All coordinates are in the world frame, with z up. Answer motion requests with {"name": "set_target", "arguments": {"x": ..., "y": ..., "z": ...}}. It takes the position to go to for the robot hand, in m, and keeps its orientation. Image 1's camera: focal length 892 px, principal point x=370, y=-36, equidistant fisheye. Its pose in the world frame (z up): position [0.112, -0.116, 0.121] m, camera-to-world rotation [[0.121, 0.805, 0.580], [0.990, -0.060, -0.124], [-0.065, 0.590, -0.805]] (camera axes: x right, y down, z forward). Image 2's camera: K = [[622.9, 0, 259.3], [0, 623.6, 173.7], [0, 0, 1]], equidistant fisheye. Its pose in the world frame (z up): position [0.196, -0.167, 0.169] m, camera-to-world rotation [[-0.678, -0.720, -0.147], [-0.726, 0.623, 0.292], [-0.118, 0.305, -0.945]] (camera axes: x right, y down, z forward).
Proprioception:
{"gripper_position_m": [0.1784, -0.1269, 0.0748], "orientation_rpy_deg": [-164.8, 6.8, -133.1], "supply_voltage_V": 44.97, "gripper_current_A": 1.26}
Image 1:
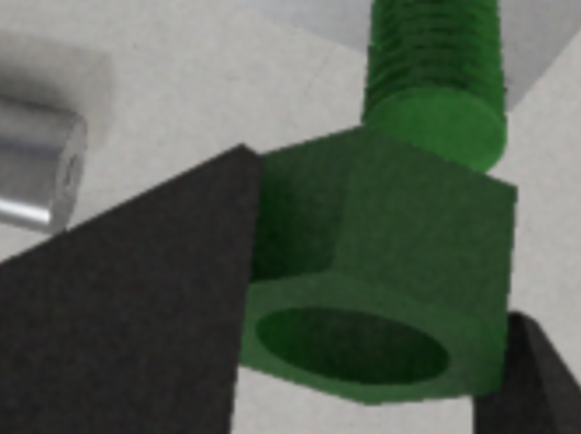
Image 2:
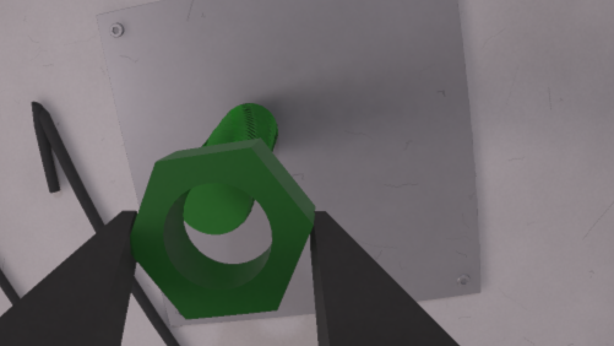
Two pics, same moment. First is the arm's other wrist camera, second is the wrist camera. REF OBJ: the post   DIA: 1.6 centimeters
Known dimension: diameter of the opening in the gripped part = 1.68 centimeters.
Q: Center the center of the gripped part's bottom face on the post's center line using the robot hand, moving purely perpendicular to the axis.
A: {"name": "set_target", "arguments": {"x": 0.1814, "y": -0.1220, "z": 0.0748}}

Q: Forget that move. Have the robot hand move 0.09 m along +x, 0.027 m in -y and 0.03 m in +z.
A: {"name": "set_target", "arguments": {"x": 0.2684, "y": -0.1539, "z": 0.1048}}

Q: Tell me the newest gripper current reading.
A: 1.26 A
